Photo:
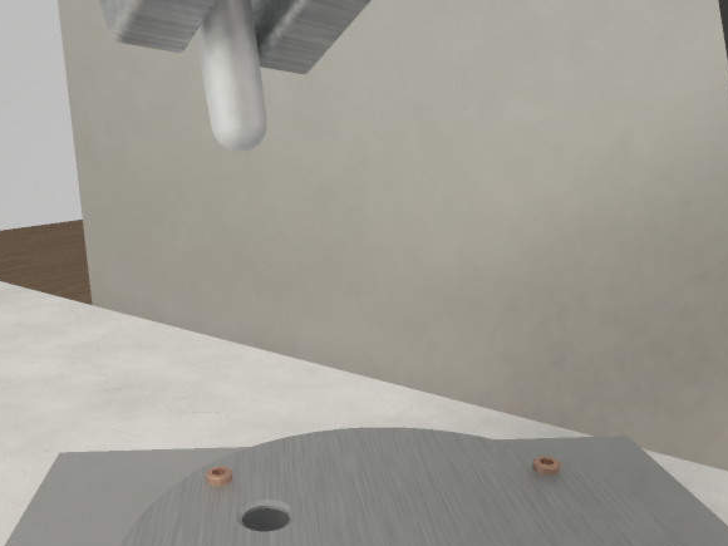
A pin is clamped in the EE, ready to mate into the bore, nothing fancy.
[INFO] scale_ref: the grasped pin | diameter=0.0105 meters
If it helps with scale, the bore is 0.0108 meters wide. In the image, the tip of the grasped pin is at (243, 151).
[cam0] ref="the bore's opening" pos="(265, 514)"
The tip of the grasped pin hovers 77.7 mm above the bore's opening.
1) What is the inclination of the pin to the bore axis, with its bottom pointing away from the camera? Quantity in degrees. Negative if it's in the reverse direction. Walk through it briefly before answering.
If it were straight, the pin would be seen about 87° from end-on
It's seen about 82° from end-on
Its back end leans 87 - 82 = 5° towards the camera, so its bottom points away from the camera
Final answer: 5
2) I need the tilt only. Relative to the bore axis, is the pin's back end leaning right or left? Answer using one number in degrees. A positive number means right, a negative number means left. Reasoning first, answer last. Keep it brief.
Bottom at (243, 151)
20 mm back along its center line: (225, 34)
If it were straight, that would be at (240, 34)
The difference has a component of 14.2 px left
At about 5.66 px/mm, that's 14.2 / 5.66 = 2.5 mm
Its back end leans asin(2.5 / 20) = 7° that way, so its bottom points right
Final answer: -7
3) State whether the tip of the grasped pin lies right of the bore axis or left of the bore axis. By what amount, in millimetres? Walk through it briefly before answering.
Bottom at (243, 151), bore at (265, 514)
Gap along the axis ≈ 77.7 mm
Pushed straight in, it lands at (255, 508)
Its miss has a component of 10.3 px left
Scale that way ≈ 4.43 px/mm
Offset = 10.3 / 4.43 = 2.3 mm
Final answer: 2.3 mm left
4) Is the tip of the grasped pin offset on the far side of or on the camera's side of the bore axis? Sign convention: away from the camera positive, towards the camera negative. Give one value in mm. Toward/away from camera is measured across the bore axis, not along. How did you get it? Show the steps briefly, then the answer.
Bottom at (243, 151), bore at (265, 514)
Gap along the axis ≈ 77.7 mm
Pushed straight in, it lands at (255, 508)
Its miss has a component of 7.3 px away from the camera
Scale that way ≈ 2.36 px/mm
Offset = 7.3 / 2.36 = 3.1 mm
Final answer: 3.1
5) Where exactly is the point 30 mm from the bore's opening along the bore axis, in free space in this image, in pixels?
(262, 391)
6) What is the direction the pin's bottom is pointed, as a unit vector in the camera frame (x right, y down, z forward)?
[0.12, 0.89, 0.45]
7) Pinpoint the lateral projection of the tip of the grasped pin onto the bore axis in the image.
(256, 152)
